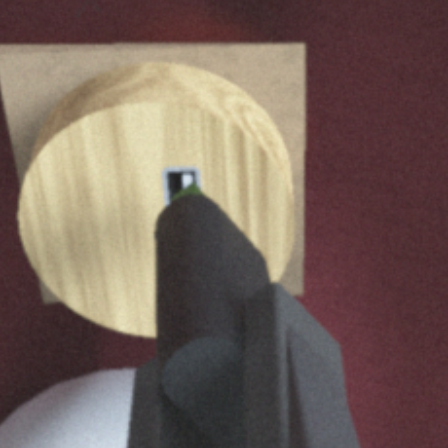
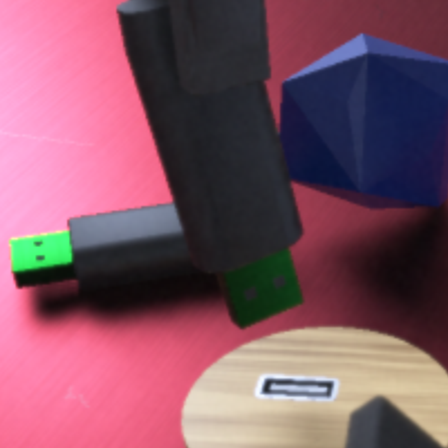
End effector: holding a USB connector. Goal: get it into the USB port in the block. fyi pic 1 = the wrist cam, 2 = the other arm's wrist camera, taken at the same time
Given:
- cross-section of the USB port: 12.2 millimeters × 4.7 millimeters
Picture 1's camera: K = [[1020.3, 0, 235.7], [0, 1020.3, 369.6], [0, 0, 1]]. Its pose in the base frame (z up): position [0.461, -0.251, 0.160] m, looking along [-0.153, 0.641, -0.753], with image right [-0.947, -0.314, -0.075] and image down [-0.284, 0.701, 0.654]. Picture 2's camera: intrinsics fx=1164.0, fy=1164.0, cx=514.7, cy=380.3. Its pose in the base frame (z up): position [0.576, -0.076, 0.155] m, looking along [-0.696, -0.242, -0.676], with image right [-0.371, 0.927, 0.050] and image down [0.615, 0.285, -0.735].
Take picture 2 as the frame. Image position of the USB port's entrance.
(297,388)

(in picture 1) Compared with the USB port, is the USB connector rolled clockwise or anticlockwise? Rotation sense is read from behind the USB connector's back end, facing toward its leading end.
anticlockwise

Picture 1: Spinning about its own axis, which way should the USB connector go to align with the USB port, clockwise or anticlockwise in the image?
It should go clockwise.

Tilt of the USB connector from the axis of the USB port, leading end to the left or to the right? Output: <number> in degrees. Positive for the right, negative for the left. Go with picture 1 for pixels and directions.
-3.4

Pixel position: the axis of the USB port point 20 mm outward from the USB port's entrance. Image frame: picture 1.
(178,273)

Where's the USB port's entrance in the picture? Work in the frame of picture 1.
(183,203)

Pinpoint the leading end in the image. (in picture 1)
(207,217)

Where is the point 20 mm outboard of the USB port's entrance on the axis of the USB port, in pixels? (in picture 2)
(289,291)

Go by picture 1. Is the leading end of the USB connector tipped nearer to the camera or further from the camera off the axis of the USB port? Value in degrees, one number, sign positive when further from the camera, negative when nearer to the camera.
11.1

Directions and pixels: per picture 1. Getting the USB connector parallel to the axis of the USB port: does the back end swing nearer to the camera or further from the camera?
further

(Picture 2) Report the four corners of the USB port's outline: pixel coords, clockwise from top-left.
(264,377), (334,381), (330,398), (259,394)

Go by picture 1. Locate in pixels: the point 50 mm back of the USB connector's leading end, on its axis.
(229,385)

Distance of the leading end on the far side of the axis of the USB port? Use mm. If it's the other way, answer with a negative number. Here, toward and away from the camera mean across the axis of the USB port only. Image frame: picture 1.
-5.4

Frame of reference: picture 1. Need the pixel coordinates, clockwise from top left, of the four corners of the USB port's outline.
(166,171), (195,170), (199,234), (172,235)

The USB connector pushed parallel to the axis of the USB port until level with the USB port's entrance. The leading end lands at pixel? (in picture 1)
(209,176)

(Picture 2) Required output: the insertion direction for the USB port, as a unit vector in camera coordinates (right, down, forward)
[-0.05, 0.78, 0.62]

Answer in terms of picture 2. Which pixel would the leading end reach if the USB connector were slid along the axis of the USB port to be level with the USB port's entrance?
(273,370)

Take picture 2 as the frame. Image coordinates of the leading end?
(268,312)

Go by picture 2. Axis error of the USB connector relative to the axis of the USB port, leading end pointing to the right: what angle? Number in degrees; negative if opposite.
9.3
